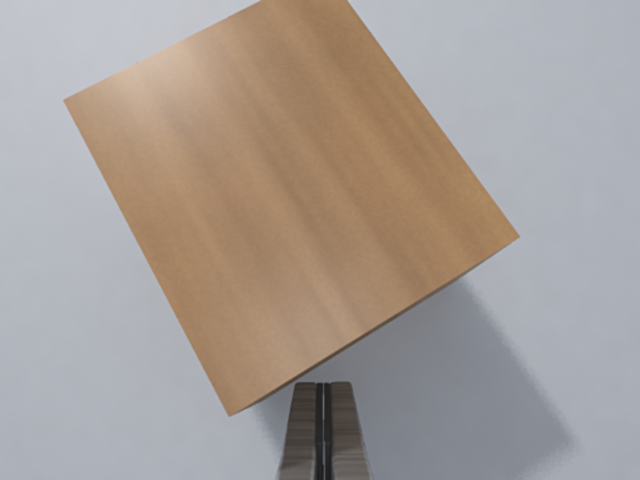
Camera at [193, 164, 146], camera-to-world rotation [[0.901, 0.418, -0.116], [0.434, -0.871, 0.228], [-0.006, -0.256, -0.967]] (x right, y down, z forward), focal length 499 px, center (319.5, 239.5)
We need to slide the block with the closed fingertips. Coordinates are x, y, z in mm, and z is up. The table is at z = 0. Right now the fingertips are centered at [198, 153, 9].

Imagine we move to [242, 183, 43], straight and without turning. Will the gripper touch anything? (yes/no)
no

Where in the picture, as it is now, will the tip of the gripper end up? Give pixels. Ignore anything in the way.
[590, 394]

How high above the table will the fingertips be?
43 mm
